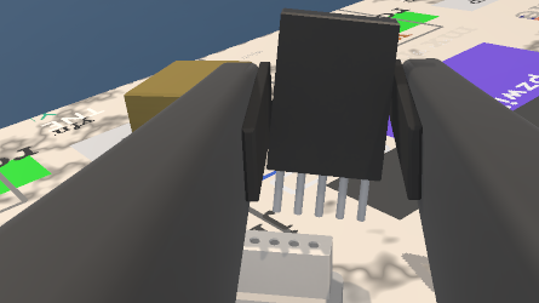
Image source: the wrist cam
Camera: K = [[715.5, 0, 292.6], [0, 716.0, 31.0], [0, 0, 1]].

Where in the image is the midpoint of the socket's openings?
(274, 241)

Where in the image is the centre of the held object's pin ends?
(318, 215)

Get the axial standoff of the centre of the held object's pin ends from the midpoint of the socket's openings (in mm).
8.6 mm

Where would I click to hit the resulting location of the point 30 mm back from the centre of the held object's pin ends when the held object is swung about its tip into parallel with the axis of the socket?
(319, 43)

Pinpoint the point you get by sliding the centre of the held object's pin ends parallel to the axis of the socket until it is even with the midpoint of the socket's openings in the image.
(318, 260)

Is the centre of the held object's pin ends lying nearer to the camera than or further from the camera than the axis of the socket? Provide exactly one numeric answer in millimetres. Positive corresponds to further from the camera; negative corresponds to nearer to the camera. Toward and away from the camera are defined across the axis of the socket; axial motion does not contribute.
-5.5

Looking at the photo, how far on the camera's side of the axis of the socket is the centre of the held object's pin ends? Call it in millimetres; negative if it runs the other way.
5.5

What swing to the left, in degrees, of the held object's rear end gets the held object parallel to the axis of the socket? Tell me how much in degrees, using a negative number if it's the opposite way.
6

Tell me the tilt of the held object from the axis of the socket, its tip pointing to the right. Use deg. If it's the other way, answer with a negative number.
-6

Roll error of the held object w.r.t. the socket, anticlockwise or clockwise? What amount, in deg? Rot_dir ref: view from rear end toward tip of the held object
anticlockwise, 5 degrees

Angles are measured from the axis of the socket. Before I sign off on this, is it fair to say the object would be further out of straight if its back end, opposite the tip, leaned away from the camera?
Yes

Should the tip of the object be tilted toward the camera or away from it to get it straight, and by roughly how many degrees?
Away from the camera, 6°

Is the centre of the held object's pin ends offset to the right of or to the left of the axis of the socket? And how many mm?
right, 7.5 mm

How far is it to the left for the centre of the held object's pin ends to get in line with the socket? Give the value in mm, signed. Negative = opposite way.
7.5
